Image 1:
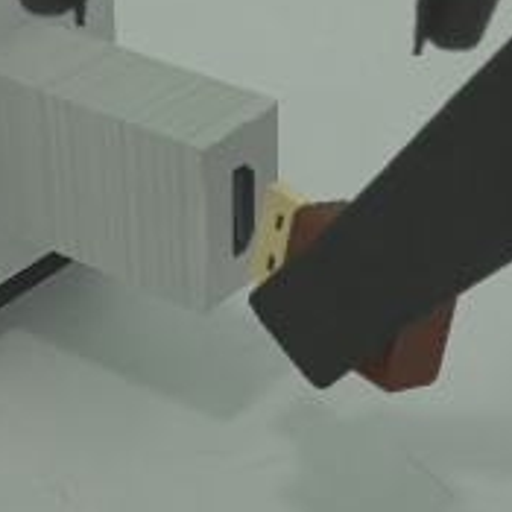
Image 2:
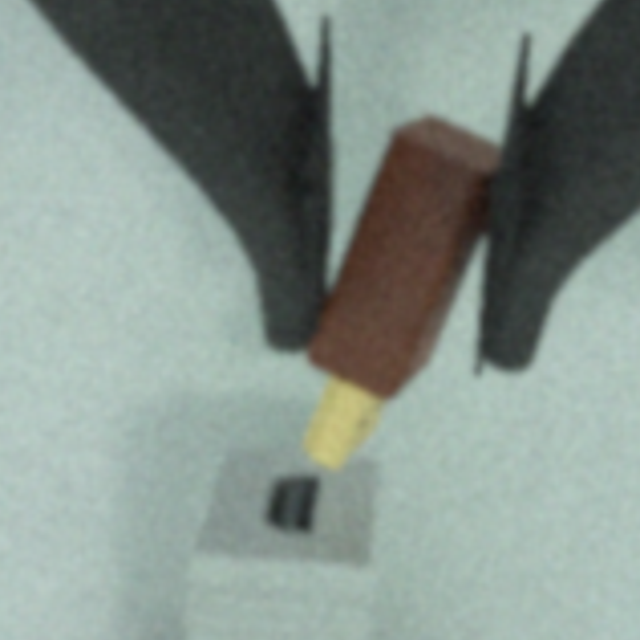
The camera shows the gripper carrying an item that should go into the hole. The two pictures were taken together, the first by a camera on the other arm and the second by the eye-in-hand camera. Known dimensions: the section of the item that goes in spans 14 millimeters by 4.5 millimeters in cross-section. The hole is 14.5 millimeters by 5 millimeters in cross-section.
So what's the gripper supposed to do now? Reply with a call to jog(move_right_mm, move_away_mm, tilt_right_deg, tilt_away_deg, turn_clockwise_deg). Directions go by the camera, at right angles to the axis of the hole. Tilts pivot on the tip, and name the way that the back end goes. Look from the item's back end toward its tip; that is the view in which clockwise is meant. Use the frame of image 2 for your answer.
jog(-4.1, 1.8, -17, 1, -14)
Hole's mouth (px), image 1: [243, 208]
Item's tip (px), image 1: [269, 228]
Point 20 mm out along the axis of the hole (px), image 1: [360, 253]
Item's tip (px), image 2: [335, 442]
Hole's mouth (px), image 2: [292, 501]
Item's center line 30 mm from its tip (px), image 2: [447, 165]
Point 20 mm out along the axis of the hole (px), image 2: [303, 316]
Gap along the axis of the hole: 7.7 mm
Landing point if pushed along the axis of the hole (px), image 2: [330, 511]
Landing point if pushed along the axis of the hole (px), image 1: [225, 211]
